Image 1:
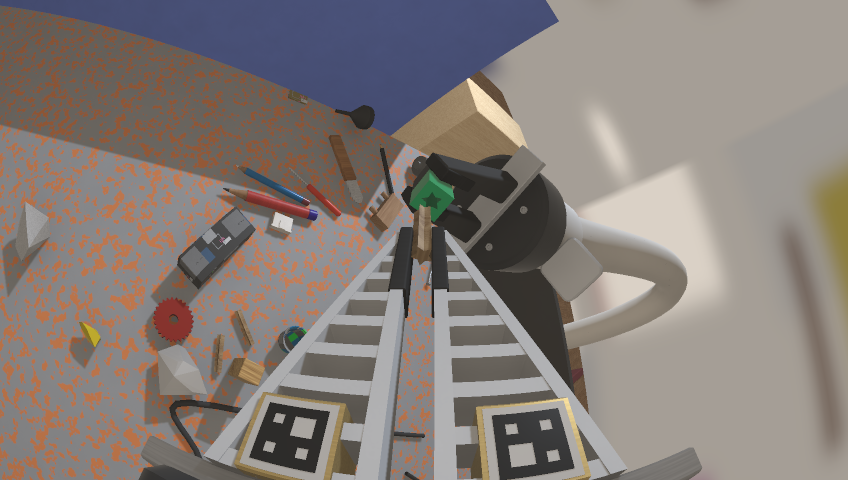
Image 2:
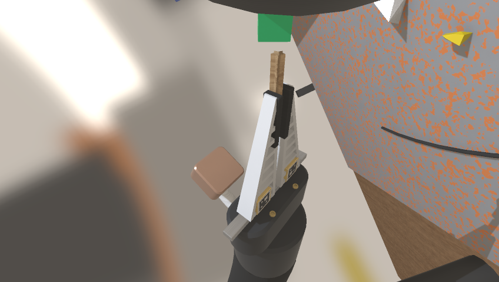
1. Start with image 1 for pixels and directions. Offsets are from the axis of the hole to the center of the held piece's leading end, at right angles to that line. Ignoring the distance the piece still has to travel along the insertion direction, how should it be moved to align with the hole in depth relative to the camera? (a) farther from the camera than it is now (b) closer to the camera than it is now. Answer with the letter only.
b
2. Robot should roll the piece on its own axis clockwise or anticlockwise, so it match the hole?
clockwise
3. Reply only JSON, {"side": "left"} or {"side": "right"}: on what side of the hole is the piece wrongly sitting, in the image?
{"side": "left"}
